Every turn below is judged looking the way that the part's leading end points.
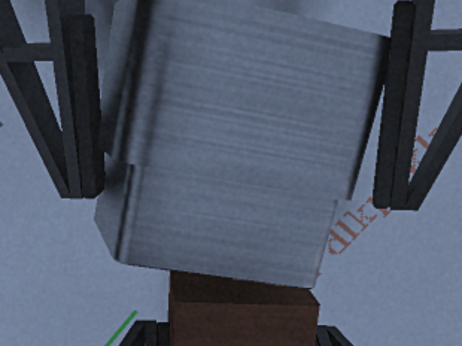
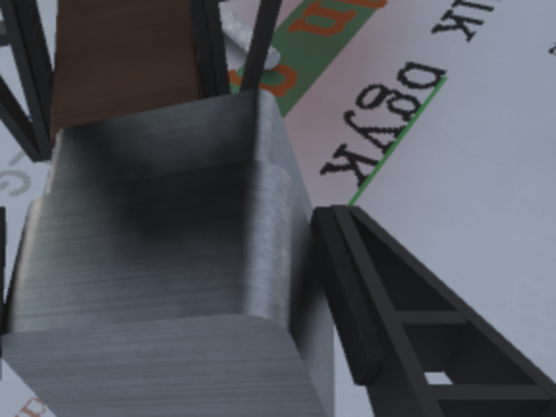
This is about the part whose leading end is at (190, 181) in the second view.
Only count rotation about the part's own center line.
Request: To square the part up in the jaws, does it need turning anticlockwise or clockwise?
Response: Clockwise

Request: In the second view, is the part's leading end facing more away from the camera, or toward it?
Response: Away
